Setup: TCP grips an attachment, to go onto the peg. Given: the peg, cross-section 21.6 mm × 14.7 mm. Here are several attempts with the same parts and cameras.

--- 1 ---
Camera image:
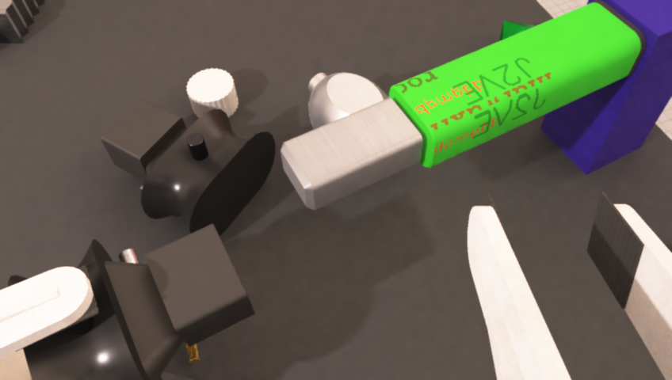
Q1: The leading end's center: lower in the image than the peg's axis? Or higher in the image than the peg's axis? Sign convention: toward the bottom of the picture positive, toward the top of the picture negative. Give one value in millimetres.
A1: 18.8
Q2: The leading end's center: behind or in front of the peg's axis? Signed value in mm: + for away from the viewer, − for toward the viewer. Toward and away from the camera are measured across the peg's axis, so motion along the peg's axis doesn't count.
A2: 10.8
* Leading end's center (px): [234, 269]

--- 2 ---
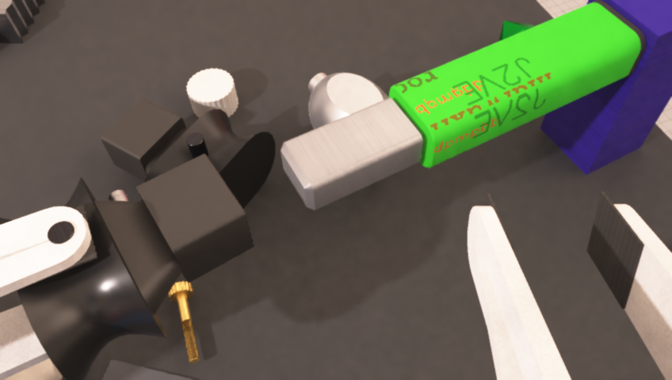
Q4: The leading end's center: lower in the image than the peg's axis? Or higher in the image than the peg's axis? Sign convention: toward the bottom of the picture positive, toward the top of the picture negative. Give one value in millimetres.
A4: -1.9
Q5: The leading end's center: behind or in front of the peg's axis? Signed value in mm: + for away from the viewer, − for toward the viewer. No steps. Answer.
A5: 2.5
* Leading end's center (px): [229, 200]

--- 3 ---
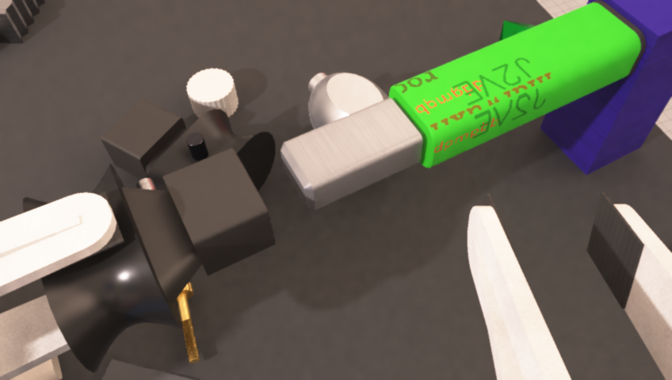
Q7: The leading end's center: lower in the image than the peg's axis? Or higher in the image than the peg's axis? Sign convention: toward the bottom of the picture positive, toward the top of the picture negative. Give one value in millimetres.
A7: 0.0
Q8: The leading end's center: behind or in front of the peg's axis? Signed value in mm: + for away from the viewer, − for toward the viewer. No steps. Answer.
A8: 0.0
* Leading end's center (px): [254, 195]

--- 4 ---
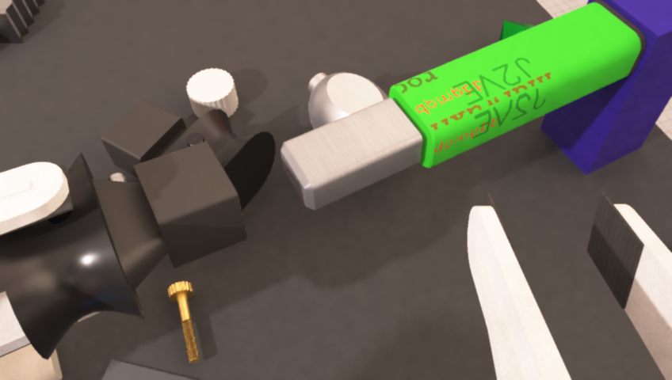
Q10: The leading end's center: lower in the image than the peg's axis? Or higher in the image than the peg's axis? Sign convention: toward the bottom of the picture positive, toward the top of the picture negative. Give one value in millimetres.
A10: -5.3
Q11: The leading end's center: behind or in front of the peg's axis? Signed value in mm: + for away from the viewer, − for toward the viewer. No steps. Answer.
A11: -1.5
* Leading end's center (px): [227, 189]

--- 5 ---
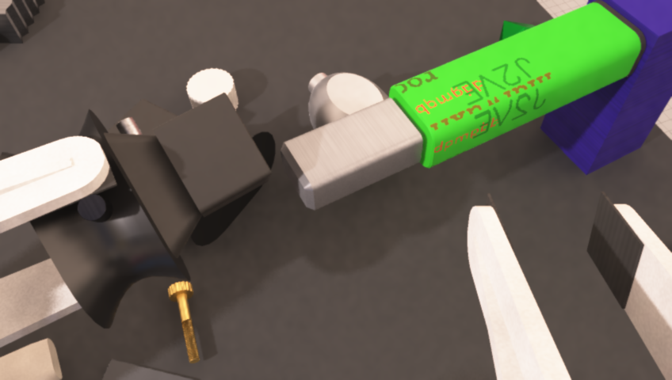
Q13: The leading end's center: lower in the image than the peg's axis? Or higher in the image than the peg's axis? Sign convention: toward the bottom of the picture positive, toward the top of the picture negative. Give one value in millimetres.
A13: -17.2
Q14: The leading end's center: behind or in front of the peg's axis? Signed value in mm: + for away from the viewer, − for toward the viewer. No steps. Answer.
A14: -5.5
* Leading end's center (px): [247, 138]

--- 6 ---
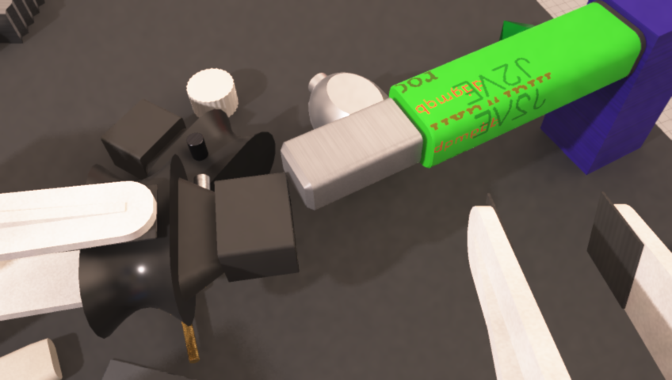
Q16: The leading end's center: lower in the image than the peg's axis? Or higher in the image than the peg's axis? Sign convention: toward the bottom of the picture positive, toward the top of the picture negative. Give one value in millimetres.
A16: 12.9
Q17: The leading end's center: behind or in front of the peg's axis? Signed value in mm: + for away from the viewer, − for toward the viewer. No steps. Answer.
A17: 5.0
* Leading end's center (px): [292, 222]

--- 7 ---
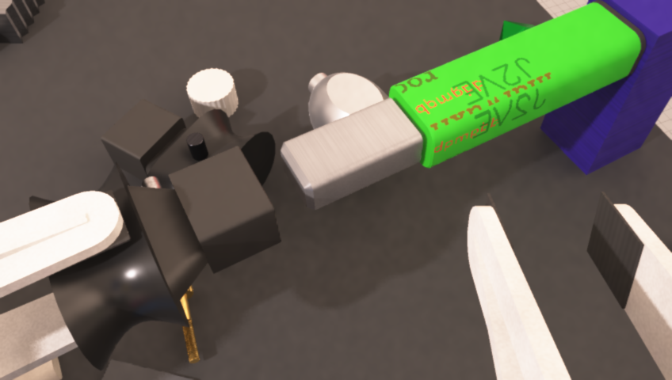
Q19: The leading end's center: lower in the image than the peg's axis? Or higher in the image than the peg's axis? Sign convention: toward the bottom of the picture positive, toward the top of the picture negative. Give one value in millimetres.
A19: 0.1
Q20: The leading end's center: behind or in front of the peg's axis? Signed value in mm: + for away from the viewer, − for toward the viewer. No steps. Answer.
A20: -0.1
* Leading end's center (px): [260, 194]

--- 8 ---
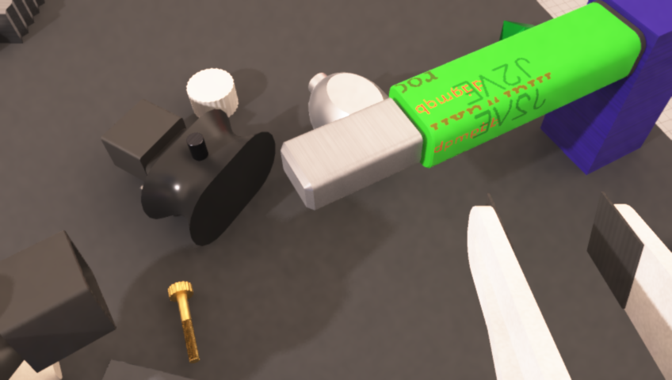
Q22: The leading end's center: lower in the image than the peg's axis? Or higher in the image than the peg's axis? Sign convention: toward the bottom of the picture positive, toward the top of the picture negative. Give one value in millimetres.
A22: 2.7
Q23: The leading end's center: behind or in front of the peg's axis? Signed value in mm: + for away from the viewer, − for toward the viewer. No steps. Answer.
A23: -0.4
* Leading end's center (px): [90, 278]
